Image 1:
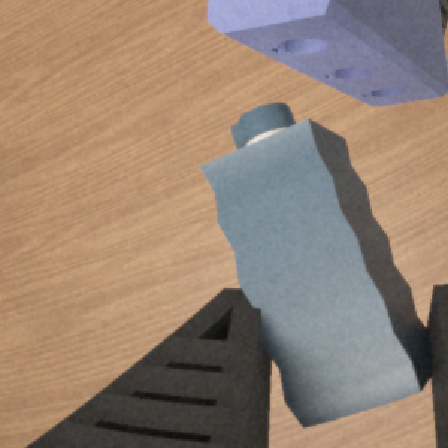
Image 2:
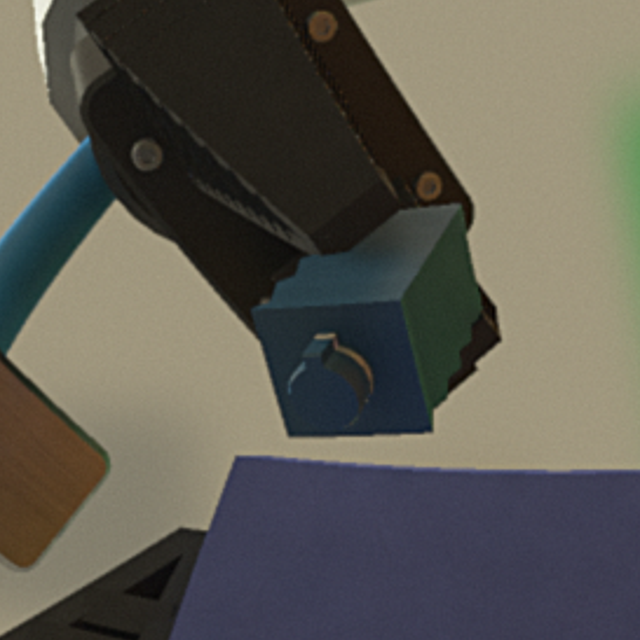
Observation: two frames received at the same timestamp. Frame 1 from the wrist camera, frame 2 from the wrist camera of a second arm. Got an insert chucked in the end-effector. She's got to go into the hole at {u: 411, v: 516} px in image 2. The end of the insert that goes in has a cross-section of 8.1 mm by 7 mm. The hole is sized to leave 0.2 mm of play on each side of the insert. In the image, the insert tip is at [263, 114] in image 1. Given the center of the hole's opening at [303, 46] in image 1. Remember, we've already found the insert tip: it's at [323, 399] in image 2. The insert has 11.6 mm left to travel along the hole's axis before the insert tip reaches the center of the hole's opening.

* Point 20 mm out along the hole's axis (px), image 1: [308, 182]
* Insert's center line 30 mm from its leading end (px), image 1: [350, 336]
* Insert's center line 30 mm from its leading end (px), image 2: [401, 281]
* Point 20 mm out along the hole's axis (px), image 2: [445, 348]
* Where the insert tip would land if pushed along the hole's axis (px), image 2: [292, 499]
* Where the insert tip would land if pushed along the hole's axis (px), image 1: [262, 28]

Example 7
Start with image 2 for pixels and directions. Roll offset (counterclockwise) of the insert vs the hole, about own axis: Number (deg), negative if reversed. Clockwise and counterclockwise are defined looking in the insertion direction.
-7

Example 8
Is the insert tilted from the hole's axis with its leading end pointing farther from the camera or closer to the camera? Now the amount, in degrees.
Closer, 18°

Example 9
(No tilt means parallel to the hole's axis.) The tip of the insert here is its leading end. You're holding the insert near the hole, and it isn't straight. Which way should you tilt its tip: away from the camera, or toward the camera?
away

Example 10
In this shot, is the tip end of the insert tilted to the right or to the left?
It's tilted to the left.

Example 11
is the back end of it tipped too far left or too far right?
right

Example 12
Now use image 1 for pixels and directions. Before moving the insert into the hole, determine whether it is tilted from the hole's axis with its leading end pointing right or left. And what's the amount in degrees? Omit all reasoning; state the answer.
Left, 18°
